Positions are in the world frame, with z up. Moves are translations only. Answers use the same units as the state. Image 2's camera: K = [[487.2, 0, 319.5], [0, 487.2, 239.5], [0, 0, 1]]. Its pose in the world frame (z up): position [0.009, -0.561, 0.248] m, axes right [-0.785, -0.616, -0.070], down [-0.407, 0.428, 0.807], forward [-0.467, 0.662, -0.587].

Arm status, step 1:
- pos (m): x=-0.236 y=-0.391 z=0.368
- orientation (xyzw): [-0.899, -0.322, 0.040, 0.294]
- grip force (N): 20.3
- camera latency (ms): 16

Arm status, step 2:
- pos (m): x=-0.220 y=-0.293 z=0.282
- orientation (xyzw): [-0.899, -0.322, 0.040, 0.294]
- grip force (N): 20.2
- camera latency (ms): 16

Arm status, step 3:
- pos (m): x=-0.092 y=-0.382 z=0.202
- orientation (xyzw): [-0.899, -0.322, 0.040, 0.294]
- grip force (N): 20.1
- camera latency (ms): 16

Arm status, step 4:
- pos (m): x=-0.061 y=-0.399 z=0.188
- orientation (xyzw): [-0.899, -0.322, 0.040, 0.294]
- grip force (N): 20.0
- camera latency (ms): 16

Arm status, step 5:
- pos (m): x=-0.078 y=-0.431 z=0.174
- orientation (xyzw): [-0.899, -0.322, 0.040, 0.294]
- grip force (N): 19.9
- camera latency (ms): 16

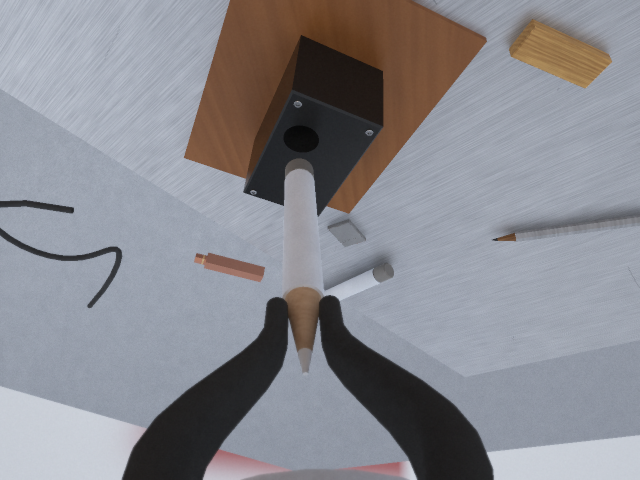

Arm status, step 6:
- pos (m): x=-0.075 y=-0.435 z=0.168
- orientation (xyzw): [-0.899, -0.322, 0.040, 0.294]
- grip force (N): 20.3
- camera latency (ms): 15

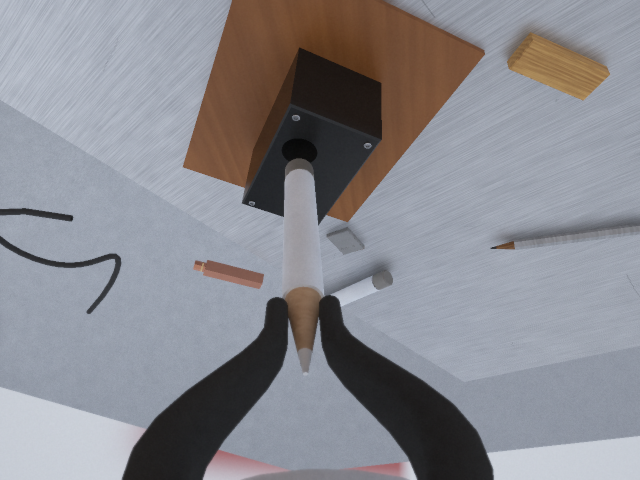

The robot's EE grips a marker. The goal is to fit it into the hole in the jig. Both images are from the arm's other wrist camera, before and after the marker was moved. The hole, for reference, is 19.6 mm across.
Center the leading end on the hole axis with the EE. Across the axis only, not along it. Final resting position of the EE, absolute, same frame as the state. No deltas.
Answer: x=-0.073 y=-0.436 z=0.168
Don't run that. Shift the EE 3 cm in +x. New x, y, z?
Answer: x=-0.045 y=-0.435 z=0.168
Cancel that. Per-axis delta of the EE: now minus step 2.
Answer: x=0.145 y=-0.142 z=-0.114
